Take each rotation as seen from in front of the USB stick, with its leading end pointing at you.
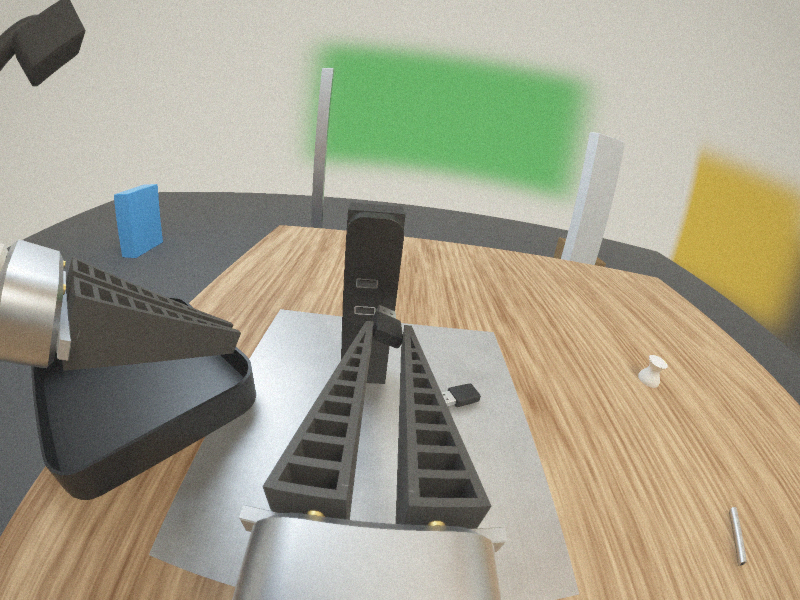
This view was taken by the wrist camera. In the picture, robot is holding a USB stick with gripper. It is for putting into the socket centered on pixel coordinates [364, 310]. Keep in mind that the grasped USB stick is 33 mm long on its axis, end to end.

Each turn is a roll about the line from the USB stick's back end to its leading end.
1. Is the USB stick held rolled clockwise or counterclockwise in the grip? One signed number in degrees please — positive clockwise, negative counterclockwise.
-22
